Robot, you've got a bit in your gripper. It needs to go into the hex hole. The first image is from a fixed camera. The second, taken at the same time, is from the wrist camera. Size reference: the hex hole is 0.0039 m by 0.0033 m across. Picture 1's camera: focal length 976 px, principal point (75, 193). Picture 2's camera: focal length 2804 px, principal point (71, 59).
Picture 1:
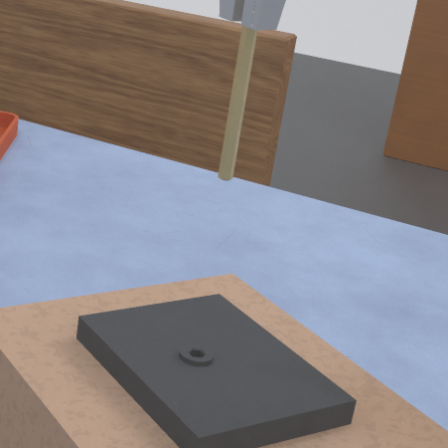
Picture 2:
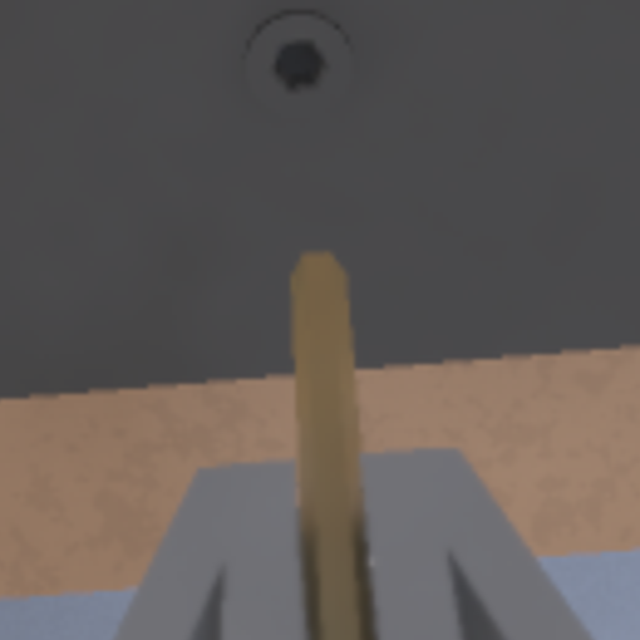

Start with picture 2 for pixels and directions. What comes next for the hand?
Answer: It's lined up and straight, so guide it straight in.
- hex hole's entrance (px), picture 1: (196, 352)
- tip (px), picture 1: (225, 178)
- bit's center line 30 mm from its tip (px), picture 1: (248, 39)
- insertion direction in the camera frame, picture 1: [-0.10, 0.93, 0.36]
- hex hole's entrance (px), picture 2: (299, 66)
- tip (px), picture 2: (318, 274)
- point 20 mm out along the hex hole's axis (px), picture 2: (305, 153)
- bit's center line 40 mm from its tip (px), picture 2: (339, 593)
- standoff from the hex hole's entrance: 42.3 mm
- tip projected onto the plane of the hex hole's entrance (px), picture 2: (302, 66)
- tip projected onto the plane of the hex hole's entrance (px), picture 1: (196, 352)
